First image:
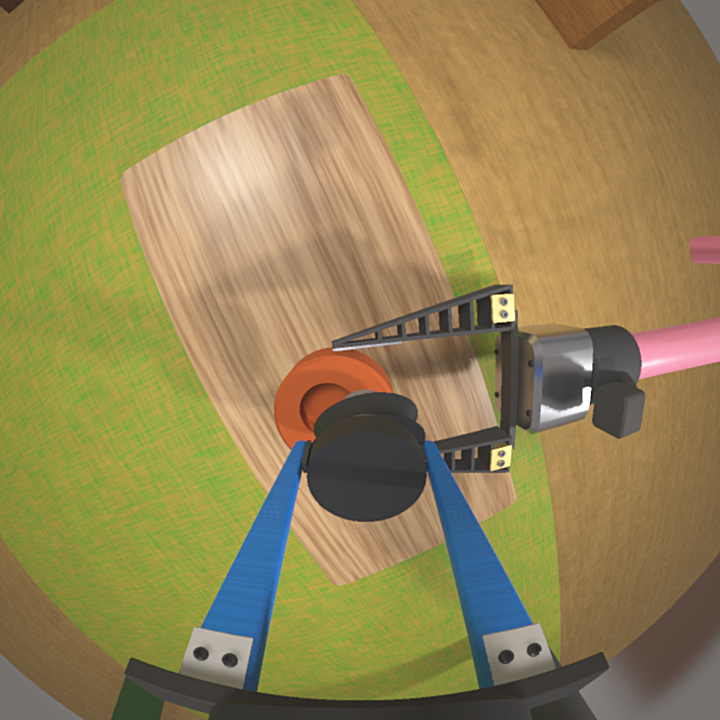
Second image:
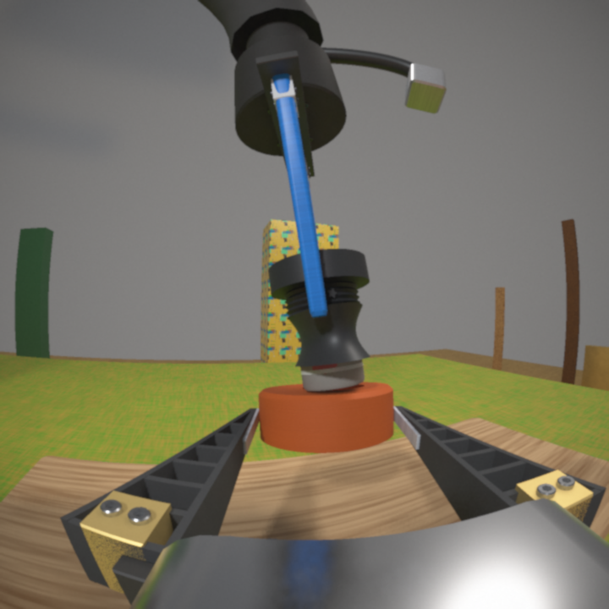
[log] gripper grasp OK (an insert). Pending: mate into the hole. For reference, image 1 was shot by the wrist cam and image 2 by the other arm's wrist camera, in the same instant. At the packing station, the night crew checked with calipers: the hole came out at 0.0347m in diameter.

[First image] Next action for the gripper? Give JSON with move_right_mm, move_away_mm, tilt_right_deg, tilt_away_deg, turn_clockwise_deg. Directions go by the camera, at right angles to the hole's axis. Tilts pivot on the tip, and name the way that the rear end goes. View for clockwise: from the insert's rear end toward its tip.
{"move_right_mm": -20.6, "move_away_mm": 3.9, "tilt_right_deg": -2, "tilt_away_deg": -6, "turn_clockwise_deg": 0}
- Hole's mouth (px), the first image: (328, 411)
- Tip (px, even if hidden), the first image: (365, 412)
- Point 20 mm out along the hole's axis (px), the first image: (324, 425)
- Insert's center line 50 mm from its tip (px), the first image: (366, 466)
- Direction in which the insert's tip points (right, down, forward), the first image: [0.00, -0.34, 0.94]
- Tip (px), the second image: (334, 385)
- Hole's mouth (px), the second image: (333, 386)
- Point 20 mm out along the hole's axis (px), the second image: (332, 351)
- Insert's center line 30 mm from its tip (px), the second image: (325, 325)
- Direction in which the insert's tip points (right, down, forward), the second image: [0.14, 0.98, -0.16]
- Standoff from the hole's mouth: 2.8 mm
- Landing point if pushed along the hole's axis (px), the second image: (334, 390)
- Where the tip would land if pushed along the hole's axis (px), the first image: (365, 410)
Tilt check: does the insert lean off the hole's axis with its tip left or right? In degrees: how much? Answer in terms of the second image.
Right, 6°
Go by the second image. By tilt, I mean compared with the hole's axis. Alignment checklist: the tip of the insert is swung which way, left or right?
right
